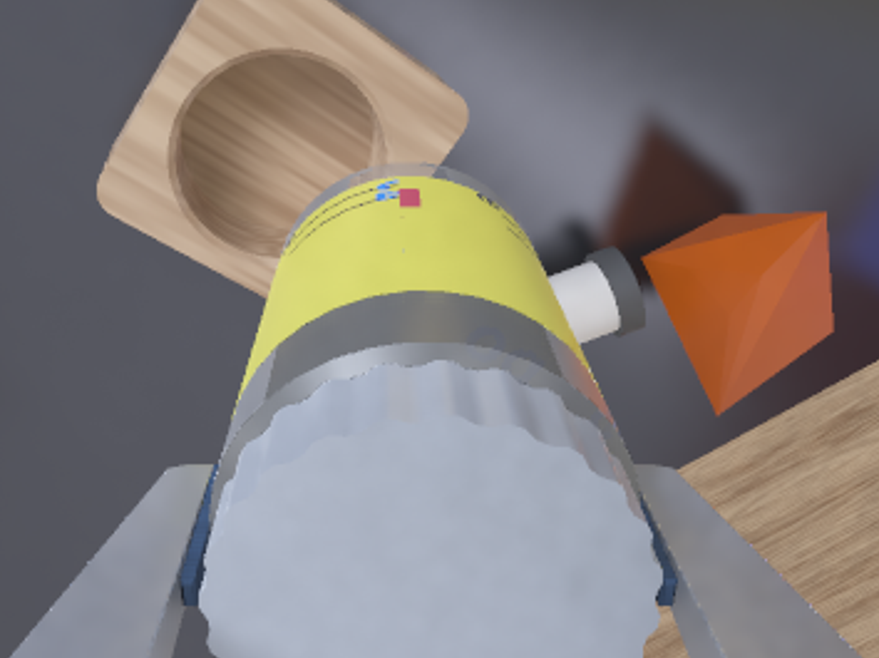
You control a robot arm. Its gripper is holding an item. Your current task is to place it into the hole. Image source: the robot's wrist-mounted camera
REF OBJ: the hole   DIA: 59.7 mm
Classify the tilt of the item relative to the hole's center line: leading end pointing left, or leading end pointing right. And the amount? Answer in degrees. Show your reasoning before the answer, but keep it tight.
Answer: Leading end at (406, 284)
50 mm back along its center line: (415, 403)
If it were straight, that would be at (462, 412)
The difference has a component of 42.6 px left
At about 5.95 px/mm, that's 42.6 / 5.95 = 7.2 mm
Its back end leans asin(7.2 / 50) = 8° that way, so its leading end points right
Answer: right, 8 degrees
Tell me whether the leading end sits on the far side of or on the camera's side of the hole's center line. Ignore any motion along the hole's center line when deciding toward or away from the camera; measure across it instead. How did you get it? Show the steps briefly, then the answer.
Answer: Leading end at (406, 284), hole at (283, 164)
Gap along the axis ≈ 66.2 mm
Pushed straight in, it lands at (363, 186)
Its miss has a component of 46.0 px away from the camera
Scale that way ≈ 3.34 px/mm
Offset = 46.0 / 3.34 = 13.8 mm
Answer: far side
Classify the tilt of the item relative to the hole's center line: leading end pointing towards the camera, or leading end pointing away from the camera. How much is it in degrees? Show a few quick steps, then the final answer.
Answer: If it were straight, the item would be seen about 28° from end-on
It's seen about 23° from end-on
Its back end leans 28 - 23 = 5° towards the camera, so its leading end points away from the camera
Answer: away, 5 degrees
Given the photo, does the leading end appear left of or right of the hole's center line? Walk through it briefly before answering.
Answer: Leading end at (406, 284), hole at (283, 164)
Gap along the axis ≈ 66.2 mm
Pushed straight in, it lands at (363, 186)
Its miss has a component of 69.6 px right
Scale that way ≈ 3.49 px/mm
Offset = 69.6 / 3.49 = 19.9 mm
Answer: right
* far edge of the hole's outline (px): (314, 255)
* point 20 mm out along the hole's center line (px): (287, 187)
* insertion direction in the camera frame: [-0.16, -0.45, 0.88]
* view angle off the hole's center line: 18 degrees
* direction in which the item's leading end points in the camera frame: [0.00, -0.42, 0.91]
